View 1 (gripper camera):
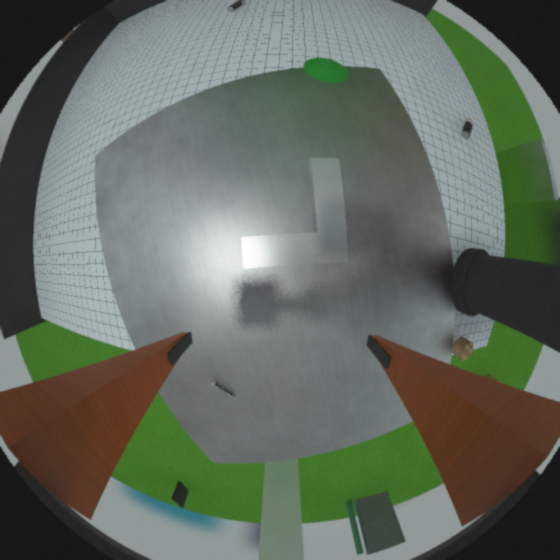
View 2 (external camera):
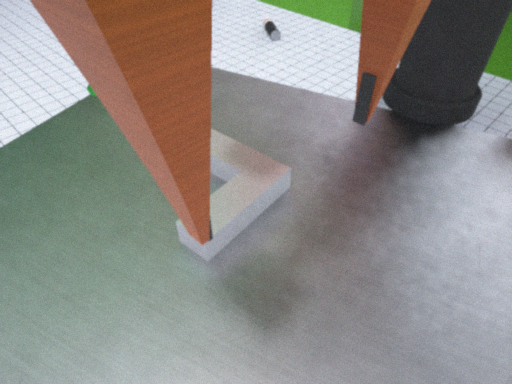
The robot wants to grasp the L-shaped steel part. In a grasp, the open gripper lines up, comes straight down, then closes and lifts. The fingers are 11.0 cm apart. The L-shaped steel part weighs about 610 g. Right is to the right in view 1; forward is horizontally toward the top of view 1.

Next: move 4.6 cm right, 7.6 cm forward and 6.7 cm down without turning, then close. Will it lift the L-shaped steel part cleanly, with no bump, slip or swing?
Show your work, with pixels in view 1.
Open fingertips: [270, 222] and [386, 229]
Their height above the table: 1.1 cm
Way in: clear.
The fingers overlap it by 0.8 cm from their tips.
Width at the pads: 2.6 cm
Once gripped, the pads press on it head-on.
Weight: about 610 g
Center of mass: [309, 225], 1.8 cm horizontally from the middle of where it's gripped
The pads can hold that.
Answer: Yes
